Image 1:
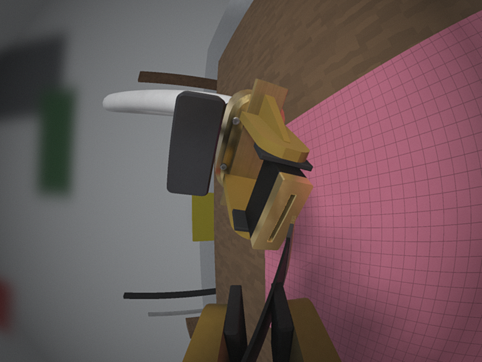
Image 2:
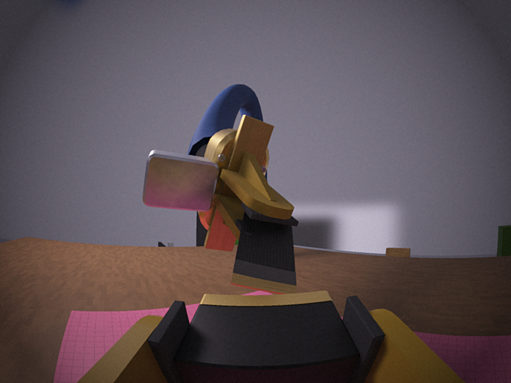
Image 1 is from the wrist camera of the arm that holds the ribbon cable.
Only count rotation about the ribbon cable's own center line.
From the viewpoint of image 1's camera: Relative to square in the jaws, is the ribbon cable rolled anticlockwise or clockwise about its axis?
Clockwise
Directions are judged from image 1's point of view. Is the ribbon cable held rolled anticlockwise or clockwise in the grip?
Clockwise
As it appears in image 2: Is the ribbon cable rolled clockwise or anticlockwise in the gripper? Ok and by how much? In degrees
Anticlockwise, 2°
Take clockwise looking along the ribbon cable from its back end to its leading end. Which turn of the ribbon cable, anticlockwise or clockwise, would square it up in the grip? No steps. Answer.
Anticlockwise
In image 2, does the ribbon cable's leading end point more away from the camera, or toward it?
Toward
